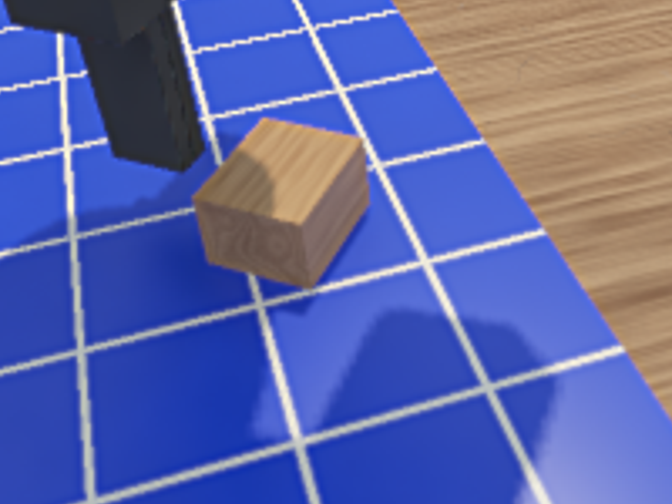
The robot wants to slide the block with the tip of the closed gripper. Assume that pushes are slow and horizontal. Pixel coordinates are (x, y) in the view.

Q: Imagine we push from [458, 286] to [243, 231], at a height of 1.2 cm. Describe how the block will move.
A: It slides, and turns clockwise by about 50° (seen from above).
